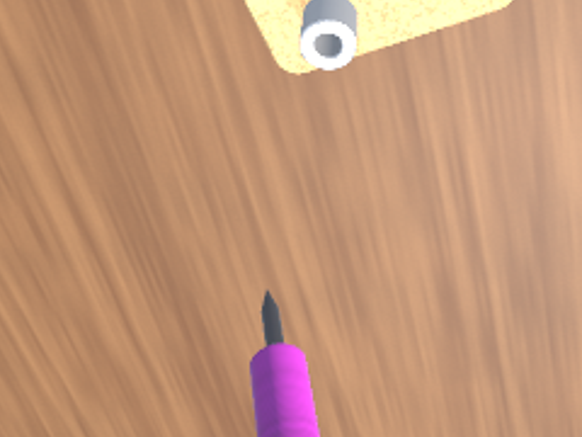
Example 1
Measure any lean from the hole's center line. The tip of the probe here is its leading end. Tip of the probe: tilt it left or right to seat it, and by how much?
Right by 12°

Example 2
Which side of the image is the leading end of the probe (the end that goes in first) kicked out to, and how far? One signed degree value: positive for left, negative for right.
12°

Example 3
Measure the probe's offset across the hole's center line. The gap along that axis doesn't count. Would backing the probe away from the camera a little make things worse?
Yes

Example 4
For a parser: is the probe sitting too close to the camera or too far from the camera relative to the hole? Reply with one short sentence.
It is too far from the camera.

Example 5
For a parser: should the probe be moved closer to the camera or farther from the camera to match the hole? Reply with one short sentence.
It should be moved closer to the camera.

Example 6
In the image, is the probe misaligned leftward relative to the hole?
Yes

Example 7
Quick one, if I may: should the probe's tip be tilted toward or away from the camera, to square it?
Toward

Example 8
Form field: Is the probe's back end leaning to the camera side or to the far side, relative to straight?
The back end leans 3° to the camera side.

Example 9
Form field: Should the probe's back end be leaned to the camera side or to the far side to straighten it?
The back end should be leaned 3° to the far side.
